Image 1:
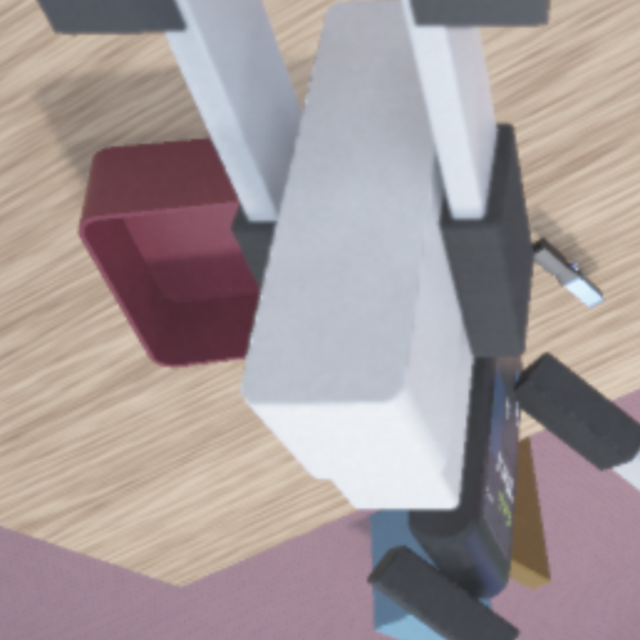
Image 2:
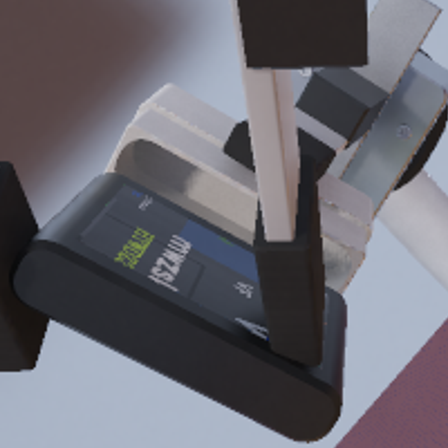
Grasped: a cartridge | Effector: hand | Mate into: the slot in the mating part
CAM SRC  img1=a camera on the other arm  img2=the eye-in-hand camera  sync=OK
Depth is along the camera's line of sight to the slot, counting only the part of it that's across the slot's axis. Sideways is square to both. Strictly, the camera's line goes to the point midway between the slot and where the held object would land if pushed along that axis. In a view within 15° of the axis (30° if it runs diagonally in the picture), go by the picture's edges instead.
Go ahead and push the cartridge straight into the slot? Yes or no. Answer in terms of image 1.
Yes. It's lined up and straight, so guide it straight in.

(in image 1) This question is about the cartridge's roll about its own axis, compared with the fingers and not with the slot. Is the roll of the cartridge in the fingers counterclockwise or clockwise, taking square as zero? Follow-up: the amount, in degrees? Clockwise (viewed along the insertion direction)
32° clockwise
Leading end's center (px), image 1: (455, 390)
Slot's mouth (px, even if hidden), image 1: (427, 329)
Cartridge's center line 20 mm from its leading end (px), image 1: (473, 432)
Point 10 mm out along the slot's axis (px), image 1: (440, 356)
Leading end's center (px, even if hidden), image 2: (219, 257)
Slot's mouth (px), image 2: (235, 219)
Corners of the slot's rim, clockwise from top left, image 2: (131, 130), (360, 257), (331, 302), (106, 180)
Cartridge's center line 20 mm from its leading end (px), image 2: (201, 297)
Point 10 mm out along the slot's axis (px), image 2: (228, 234)
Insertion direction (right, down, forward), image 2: [0.01, -0.39, 0.92]
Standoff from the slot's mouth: 24 mm
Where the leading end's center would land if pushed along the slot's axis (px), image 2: (236, 220)
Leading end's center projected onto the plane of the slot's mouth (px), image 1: (428, 327)
